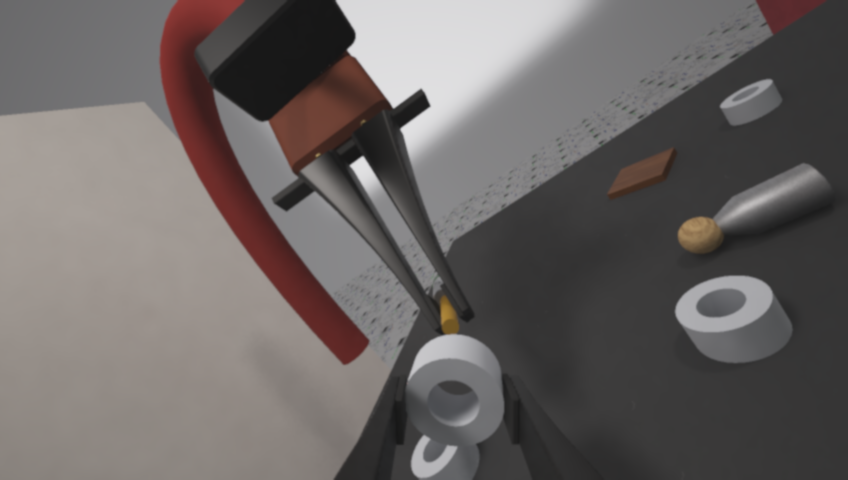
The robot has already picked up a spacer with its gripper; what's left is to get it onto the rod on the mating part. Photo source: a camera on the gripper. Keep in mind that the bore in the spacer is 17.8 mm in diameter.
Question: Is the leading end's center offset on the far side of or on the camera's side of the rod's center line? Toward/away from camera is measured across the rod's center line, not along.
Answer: Far side

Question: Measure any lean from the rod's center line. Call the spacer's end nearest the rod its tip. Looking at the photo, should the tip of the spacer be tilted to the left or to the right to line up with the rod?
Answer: To the left.

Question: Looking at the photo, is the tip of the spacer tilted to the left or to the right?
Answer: To the right.

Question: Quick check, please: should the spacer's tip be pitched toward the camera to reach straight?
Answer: No

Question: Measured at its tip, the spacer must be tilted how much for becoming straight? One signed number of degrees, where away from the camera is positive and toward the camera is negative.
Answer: +6°

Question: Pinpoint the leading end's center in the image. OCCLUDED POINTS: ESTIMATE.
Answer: (456,374)

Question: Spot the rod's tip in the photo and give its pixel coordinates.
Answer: (450,327)

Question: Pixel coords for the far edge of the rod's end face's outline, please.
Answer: (451,335)

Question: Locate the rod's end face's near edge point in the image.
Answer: (449,318)

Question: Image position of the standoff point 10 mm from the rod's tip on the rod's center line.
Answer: (451,335)

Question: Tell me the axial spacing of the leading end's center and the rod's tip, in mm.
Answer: 10.2 mm

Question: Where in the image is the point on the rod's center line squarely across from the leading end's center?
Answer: (451,335)

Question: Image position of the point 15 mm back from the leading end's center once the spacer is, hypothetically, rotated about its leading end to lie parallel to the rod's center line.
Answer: (459,393)

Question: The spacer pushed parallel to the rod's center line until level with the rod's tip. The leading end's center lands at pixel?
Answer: (455,363)
